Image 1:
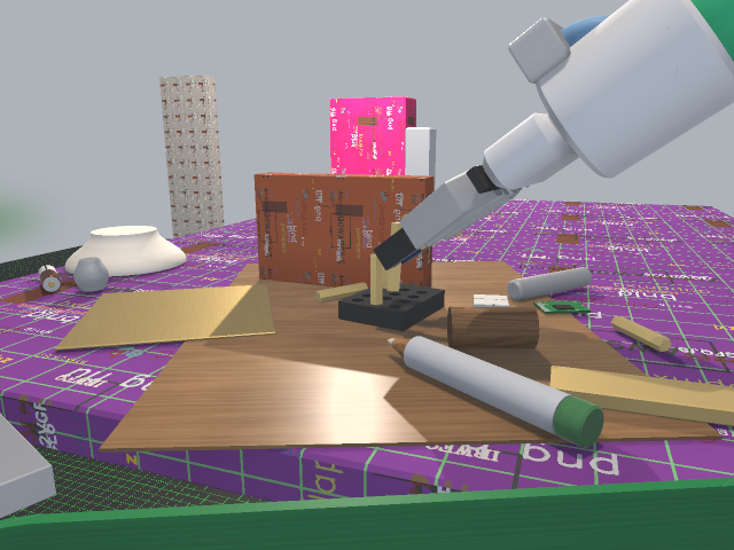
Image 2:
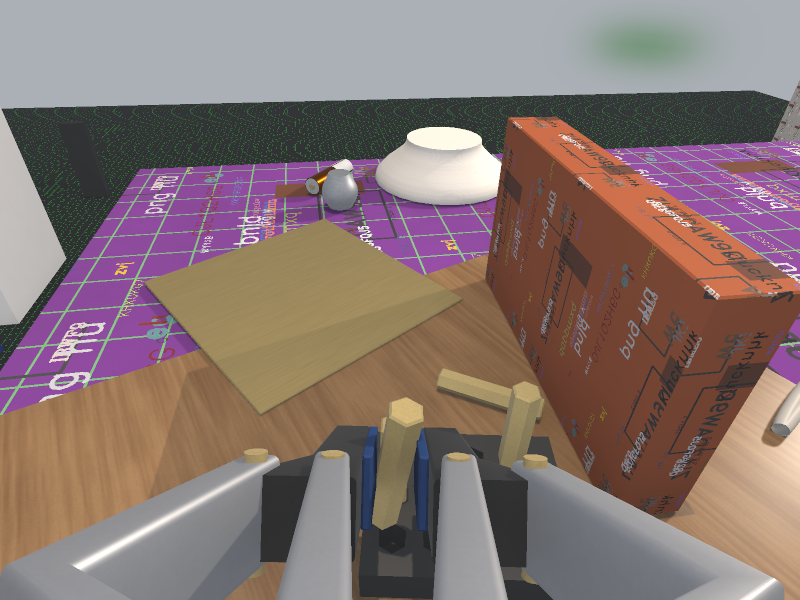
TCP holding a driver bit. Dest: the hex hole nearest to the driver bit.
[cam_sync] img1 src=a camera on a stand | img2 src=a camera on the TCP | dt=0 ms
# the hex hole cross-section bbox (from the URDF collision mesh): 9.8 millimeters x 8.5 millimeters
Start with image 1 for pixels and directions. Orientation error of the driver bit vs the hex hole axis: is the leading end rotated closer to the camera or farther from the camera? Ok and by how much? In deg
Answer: closer, 6.3 deg
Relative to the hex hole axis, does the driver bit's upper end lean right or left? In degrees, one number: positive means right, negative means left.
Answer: 3.7
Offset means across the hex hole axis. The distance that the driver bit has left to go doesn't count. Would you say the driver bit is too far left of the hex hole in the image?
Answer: Yes
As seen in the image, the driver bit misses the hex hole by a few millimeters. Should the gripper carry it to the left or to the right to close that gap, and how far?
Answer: To the right, 1.6 mm
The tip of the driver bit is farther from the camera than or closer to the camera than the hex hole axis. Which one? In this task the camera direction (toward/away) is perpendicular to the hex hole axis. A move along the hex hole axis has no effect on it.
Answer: closer
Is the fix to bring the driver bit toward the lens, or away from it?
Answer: Away from the lens, 2.5 mm.
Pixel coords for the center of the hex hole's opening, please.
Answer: [395, 306]
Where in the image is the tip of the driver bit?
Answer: [392, 290]
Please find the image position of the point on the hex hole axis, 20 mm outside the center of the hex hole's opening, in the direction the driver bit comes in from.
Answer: [395, 278]
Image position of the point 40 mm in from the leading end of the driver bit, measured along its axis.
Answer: [397, 231]
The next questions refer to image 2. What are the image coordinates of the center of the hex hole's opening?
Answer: [392, 537]
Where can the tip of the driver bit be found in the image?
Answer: [382, 515]
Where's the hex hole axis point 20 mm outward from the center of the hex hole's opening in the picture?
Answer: [392, 500]
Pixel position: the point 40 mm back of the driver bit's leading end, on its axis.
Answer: [402, 426]
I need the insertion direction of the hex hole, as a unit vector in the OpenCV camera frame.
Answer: [-0.02, 0.82, 0.58]
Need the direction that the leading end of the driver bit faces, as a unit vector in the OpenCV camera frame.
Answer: [-0.15, 0.80, 0.58]
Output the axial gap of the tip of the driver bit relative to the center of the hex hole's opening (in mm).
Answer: 11.7 mm
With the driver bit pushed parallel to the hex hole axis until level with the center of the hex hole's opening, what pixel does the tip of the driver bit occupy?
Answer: [382, 536]
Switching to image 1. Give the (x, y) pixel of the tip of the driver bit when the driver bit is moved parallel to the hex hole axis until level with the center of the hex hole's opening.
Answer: [392, 307]
